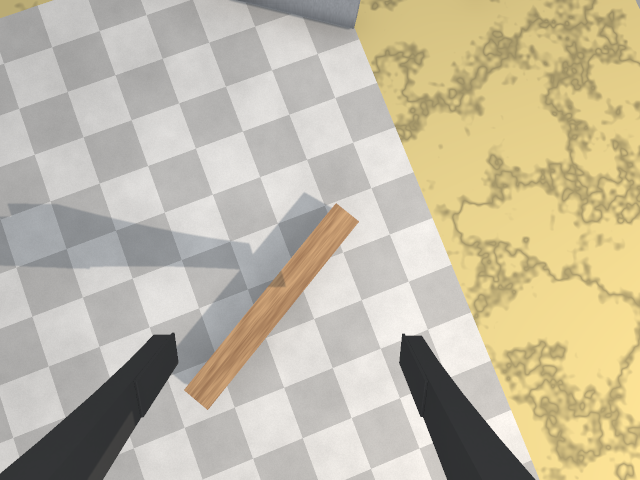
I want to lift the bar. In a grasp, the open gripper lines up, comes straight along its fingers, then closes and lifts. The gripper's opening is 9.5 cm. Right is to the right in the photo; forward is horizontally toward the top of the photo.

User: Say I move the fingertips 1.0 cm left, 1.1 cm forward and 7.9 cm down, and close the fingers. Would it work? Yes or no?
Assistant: Yes
